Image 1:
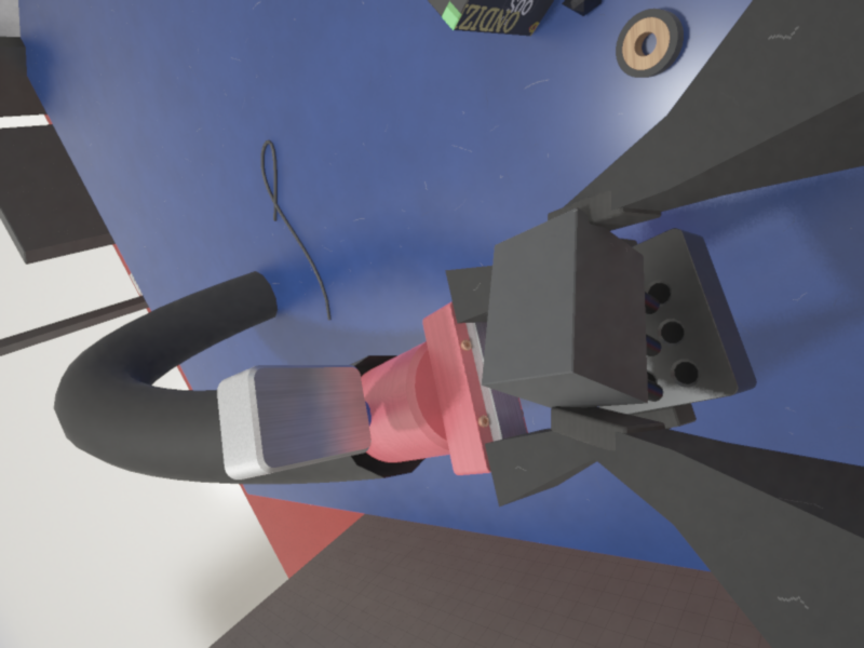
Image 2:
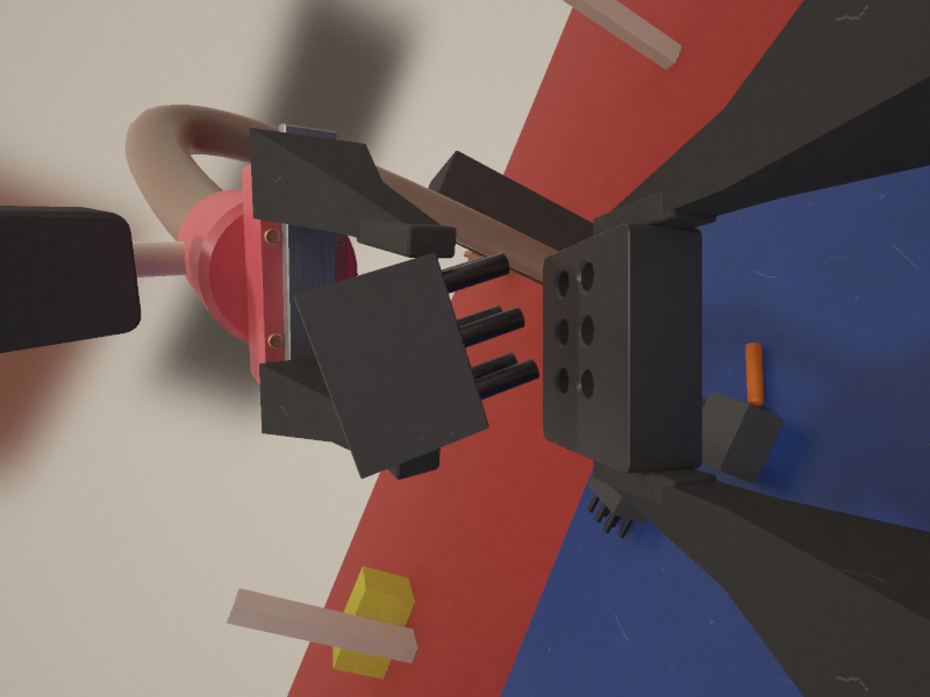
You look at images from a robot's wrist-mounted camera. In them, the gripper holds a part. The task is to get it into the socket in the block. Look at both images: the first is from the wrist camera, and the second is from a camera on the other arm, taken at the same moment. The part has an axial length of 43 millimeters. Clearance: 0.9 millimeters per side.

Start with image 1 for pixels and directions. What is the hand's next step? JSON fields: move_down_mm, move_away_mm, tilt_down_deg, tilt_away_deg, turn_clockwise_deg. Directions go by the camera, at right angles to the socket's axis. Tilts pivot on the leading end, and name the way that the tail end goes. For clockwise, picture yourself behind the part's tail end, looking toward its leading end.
{"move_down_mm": -3.3, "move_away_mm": 1.2, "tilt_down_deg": 19, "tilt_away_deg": -3, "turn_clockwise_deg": -7}
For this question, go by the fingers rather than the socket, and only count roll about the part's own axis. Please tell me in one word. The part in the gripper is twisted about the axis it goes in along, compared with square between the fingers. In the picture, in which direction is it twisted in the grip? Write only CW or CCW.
CCW
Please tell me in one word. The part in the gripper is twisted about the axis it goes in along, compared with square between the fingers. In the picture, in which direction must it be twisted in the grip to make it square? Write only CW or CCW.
CW
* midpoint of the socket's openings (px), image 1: (651, 338)
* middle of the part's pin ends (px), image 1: (631, 351)
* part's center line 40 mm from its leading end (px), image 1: (534, 302)
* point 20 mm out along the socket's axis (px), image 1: (617, 340)
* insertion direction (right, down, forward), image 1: [0.76, -0.01, 0.65]
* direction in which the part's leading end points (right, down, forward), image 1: [0.78, 0.31, 0.54]
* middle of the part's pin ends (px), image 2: (509, 315)
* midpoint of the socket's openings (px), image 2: (572, 331)
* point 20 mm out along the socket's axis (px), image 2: (491, 330)
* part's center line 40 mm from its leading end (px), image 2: (339, 375)
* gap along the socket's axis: 15 mm
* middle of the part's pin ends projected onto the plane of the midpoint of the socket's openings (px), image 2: (571, 316)
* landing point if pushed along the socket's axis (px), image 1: (656, 349)
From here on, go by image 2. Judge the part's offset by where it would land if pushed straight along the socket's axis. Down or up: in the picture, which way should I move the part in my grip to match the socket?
down
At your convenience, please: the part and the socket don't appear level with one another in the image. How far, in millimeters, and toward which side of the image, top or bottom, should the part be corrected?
Toward the bottom, 3 mm
